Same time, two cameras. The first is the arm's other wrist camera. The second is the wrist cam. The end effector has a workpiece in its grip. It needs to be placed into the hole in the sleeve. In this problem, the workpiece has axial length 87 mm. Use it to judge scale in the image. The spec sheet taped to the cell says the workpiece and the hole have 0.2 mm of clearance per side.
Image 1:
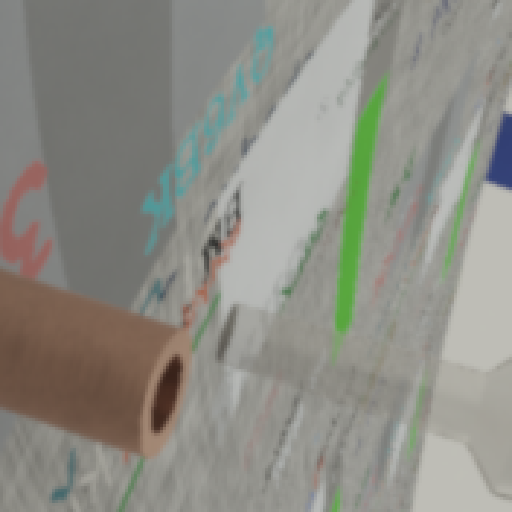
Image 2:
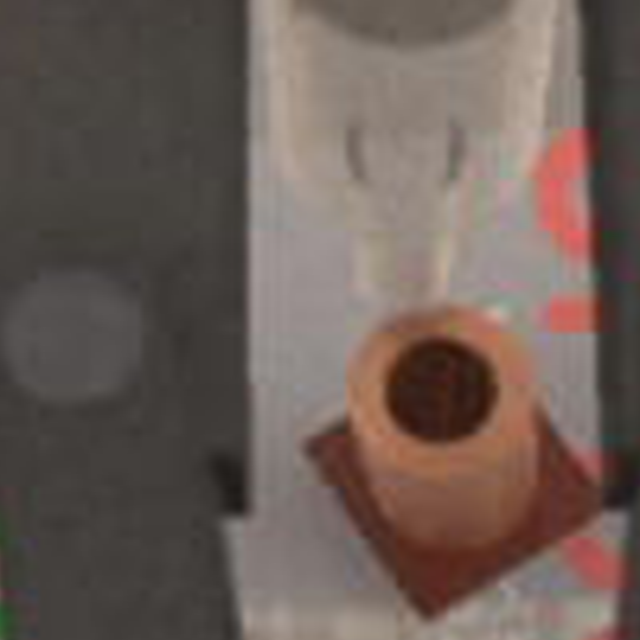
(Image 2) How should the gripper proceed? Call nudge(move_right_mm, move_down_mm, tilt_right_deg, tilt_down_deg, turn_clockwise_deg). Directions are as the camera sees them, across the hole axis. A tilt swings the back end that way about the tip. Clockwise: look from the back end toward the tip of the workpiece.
nudge(1.9, 5.6, -3, 3, 0)
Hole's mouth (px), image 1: (166, 394)
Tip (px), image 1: (227, 332)
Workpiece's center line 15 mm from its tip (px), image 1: (404, 386)
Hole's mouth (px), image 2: (440, 390)
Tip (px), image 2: (402, 279)
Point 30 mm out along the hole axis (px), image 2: (416, 245)
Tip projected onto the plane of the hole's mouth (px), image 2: (405, 293)
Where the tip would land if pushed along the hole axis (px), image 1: (194, 321)
